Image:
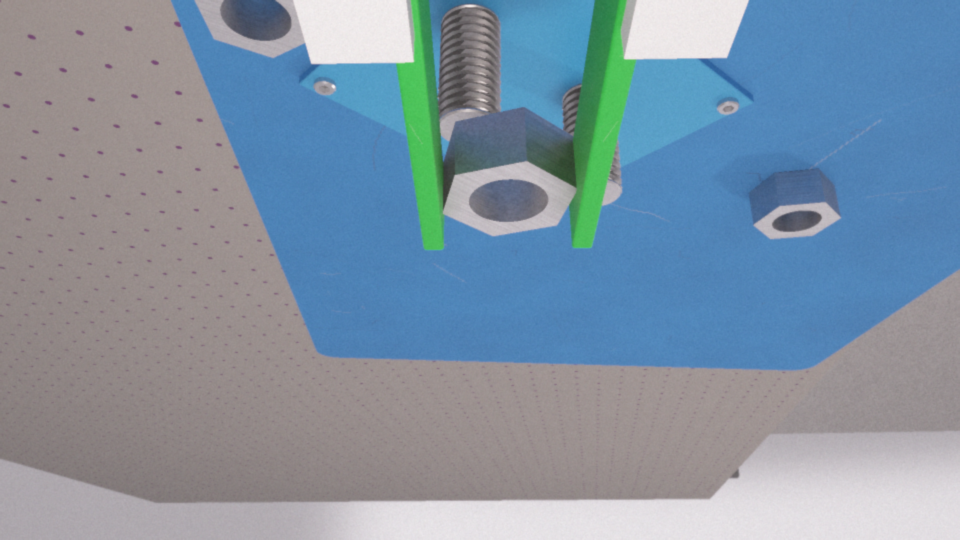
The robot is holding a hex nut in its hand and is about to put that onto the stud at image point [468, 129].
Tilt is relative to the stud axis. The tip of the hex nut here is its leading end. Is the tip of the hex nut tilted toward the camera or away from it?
away
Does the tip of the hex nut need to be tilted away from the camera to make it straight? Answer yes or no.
no
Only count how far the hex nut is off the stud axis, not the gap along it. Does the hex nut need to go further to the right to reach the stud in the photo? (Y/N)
N
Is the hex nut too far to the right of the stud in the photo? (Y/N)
Y
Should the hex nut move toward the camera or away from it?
away
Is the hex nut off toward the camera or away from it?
toward
